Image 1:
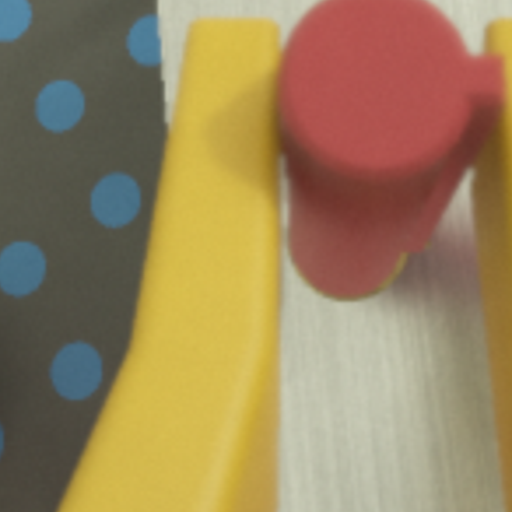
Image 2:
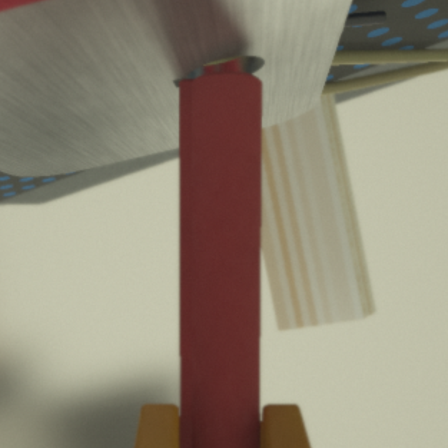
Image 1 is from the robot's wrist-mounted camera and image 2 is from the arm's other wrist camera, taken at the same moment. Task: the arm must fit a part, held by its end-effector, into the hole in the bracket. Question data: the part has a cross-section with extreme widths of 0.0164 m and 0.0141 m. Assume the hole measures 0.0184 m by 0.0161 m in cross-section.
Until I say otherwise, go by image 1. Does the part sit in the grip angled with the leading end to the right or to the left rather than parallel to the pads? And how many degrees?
0°

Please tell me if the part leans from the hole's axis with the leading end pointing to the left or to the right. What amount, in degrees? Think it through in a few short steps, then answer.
Leading end at [345, 238]
50 mm back along its center line: [357, 175]
If it were straight, that would be at [253, 189]
The difference has a component of 102.0 px to the right
At about 10.1 px/mm, that's 102.0 / 10.1 = 10.1 mm
Its back end leans asin(10.1 / 50) = 12° that way, so its leading end points to the left
Answer: left, 12°

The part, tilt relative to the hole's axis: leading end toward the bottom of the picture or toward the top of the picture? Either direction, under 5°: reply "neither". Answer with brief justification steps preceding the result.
Leading end at [345, 238]
50 mm back along its center line: [357, 175]
If it were straight, that would be at [253, 189]
The difference has a component of 12.2 px toward the top of the picture
At about 10.55 px/mm, that's 12.2 / 10.55 = 1.2 mm
Its back end leans asin(1.2 / 50) = 1° that way, so its leading end points toward the bottom of the picture
Answer: neither

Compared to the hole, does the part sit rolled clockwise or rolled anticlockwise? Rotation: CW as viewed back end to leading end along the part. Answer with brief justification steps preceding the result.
Across its leading end, its midline runs from [286, 238] to [405, 238]
Matched to the hole, that would run from [286, 245] to [404, 231]
So it's rolled about 7° clockwise
Answer: clockwise

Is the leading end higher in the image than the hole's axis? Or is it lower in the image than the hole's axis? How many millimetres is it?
lower, 0.6 mm

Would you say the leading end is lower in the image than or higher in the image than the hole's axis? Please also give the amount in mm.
lower, 0.6 mm
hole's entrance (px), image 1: [347, 235]
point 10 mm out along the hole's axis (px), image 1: [333, 227]
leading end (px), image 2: [226, 80]
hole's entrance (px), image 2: [224, 71]
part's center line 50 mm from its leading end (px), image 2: [225, 333]
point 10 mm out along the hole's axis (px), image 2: [234, 121]
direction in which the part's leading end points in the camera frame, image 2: [0.00, -1.00, -0.06]
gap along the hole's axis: 1.9 mm
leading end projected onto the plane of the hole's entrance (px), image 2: [224, 71]
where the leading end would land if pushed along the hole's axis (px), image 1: [348, 240]
